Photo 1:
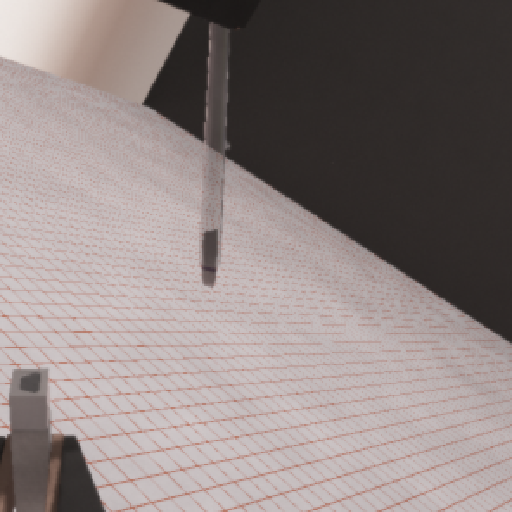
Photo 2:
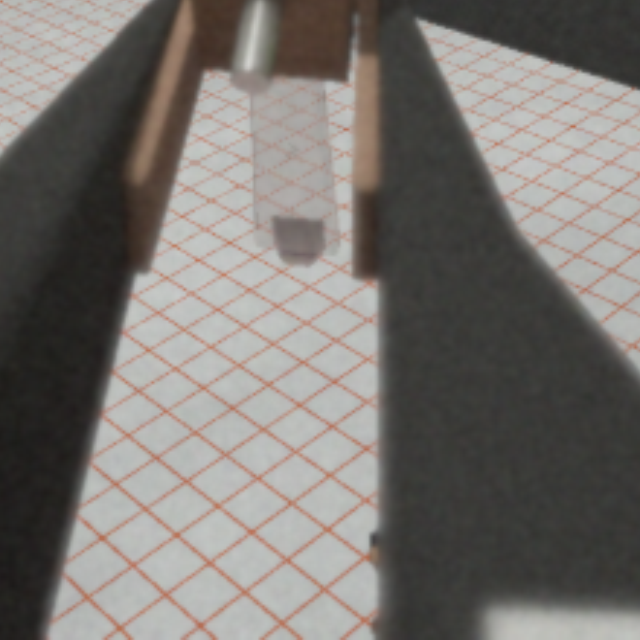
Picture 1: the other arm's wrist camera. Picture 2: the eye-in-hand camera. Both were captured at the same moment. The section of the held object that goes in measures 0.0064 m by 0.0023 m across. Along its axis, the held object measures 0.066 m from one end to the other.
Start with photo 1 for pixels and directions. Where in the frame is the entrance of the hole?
[29, 382]
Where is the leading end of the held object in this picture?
[208, 281]
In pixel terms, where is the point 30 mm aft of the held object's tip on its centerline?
[216, 96]
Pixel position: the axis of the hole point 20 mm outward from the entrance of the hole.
[23, 261]
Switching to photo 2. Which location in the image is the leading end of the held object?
[299, 259]
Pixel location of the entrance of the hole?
[428, 542]
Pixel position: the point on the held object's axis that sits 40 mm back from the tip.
[285, 66]
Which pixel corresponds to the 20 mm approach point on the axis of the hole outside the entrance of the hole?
[413, 468]
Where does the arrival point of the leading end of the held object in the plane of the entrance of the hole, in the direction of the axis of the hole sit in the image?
[311, 306]
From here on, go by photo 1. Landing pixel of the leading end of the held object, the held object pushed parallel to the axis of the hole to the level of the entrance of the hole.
[205, 345]
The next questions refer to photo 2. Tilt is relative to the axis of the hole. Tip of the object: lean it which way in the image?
Right
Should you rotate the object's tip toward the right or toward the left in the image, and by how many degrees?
Toward the right, 6°
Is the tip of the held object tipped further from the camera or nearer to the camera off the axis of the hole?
further
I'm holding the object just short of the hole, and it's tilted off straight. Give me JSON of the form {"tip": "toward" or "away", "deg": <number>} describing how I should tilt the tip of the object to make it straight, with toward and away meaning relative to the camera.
{"tip": "toward", "deg": 2}
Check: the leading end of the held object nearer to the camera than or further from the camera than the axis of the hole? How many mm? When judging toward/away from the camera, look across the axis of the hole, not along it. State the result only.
further, 31.2 mm
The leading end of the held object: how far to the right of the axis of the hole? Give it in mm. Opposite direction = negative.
-7.0
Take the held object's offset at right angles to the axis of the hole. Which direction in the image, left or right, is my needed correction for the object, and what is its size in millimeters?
Right, 7.0 mm
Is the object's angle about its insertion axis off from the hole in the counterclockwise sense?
No.
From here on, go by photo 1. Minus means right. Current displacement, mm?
-28.6 mm
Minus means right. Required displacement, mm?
28.6 mm
